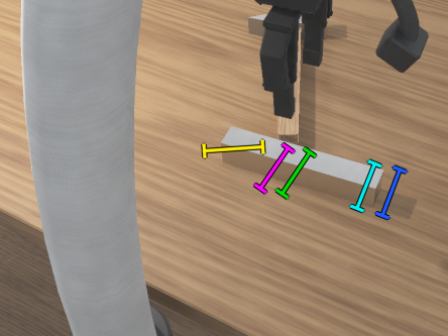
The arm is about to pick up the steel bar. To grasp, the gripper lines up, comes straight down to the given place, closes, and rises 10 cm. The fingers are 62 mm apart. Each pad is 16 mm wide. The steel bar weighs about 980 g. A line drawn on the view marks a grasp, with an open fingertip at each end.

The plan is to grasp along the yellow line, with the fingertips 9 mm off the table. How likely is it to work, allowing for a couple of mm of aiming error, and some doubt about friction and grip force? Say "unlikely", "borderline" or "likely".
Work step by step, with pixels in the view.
Open fingertips: [204, 150] and [262, 146]
Way in: a finger hits the steel bar at [262, 135].
Answer: unlikely
